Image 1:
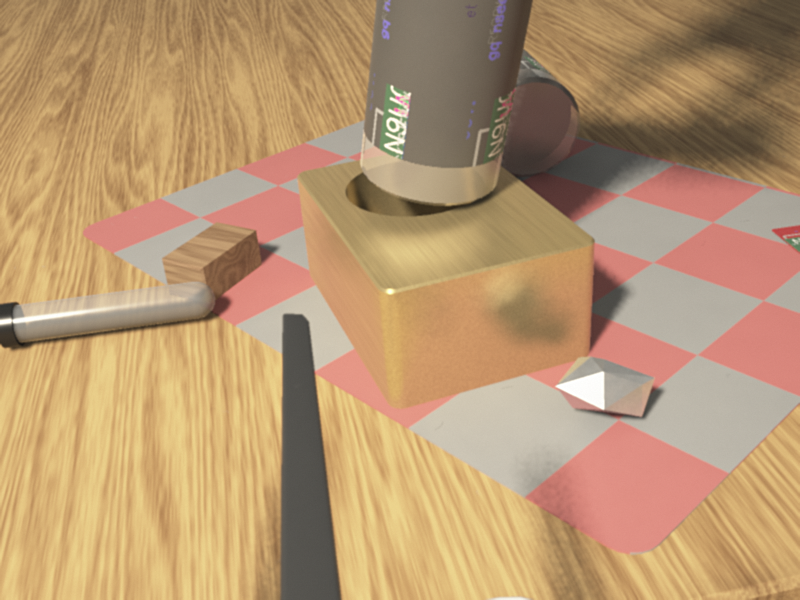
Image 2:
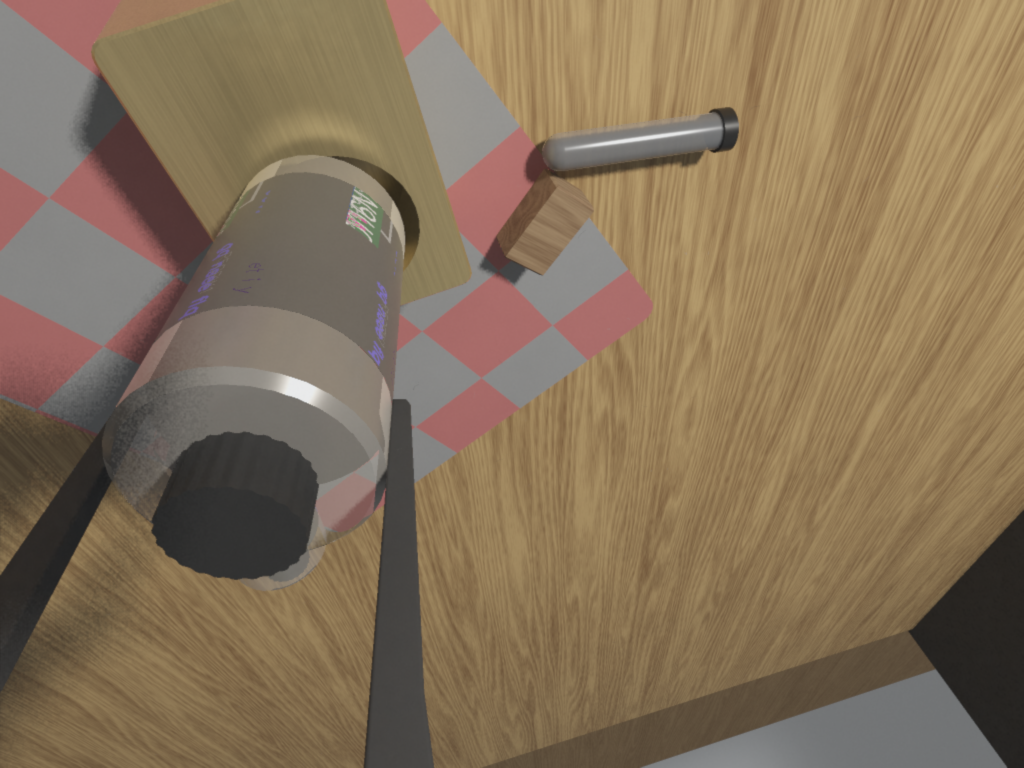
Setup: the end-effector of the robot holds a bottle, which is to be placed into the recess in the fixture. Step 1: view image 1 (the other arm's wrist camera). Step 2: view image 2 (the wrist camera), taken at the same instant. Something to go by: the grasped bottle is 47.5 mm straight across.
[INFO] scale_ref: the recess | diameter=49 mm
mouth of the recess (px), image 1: (414, 186)
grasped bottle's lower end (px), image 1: (428, 174)
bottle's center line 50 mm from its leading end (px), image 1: (449, 32)
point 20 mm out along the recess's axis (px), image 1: (411, 132)
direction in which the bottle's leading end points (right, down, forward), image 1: [-0.11, 0.82, 0.56]
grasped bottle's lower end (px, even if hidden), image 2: (323, 233)
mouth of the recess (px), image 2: (340, 233)
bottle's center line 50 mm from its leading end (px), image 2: (295, 327)
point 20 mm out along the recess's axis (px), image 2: (345, 269)
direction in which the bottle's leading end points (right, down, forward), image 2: [-0.10, -0.63, 0.77]
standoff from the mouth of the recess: 5.7 mm
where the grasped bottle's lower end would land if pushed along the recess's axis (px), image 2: (322, 223)
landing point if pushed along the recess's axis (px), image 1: (429, 189)
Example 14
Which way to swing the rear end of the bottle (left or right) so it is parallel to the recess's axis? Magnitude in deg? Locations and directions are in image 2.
right, 10°
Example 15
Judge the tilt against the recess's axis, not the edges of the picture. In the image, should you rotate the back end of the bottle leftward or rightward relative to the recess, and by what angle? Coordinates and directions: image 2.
Rightward, 10°
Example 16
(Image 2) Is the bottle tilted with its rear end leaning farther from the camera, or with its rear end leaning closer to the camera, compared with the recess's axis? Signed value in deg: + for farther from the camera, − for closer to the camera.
-5
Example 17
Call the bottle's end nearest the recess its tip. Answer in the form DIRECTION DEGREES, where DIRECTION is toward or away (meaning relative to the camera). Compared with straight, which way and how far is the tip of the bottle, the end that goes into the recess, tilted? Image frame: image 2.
away 5
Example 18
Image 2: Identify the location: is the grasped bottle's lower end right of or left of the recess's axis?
left
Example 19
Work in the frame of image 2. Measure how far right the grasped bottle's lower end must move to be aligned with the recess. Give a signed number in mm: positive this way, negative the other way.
4.8
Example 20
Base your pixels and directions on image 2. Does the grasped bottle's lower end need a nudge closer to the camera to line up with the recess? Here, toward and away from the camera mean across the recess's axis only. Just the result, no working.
no
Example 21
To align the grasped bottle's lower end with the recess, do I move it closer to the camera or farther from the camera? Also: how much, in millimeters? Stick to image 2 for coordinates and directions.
farther, 3.6 mm
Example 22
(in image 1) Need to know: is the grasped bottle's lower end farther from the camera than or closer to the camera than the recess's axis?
closer
